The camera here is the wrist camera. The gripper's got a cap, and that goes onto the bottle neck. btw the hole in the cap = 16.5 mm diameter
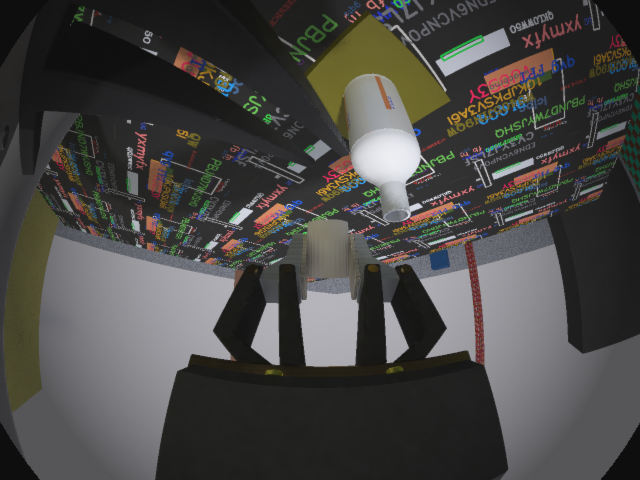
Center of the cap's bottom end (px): (327, 223)
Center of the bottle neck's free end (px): (396, 216)
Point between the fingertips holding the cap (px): (328, 246)
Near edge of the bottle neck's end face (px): (398, 209)
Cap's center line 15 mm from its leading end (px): (328, 251)
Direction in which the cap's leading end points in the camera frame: [-0.01, -1.00, 0.10]
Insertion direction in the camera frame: [0.00, -0.94, 0.34]
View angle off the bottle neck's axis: 64 deg
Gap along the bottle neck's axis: 3 mm
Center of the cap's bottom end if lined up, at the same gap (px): (397, 221)
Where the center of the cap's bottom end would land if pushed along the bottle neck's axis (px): (327, 218)
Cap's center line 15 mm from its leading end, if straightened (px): (328, 250)

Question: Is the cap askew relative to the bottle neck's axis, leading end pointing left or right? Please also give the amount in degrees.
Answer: 3 deg right

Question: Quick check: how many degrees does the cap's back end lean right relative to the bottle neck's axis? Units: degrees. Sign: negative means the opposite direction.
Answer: -3

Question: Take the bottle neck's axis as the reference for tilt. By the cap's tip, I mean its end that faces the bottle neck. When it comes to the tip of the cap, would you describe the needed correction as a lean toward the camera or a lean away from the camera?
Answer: Away
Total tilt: 14 deg
